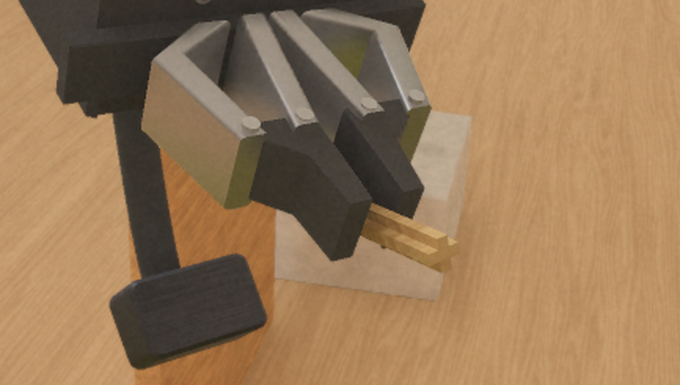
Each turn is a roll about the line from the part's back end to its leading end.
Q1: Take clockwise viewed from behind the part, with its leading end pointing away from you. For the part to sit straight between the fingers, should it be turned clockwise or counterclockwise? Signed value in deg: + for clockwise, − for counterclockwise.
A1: -7
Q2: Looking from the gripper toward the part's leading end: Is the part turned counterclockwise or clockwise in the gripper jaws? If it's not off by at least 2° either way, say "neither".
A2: Clockwise
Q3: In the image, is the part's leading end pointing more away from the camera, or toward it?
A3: Toward
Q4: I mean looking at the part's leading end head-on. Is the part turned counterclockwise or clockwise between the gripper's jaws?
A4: Counterclockwise
